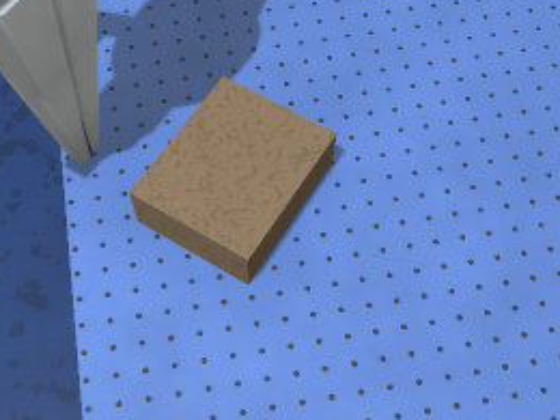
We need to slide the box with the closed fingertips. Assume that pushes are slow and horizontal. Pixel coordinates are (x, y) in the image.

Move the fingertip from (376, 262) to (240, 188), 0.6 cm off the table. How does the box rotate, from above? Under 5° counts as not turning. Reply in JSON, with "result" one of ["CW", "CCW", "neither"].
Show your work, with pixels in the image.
In the image, it goes mostly left.
The center of mass is at (235, 178). Projected to the push's height, it's at (236, 186).
The push's line passes through the center of mass.
Pushing left, through the center of mass, slides it with almost no turn.
Answer: {"result": "neither"}
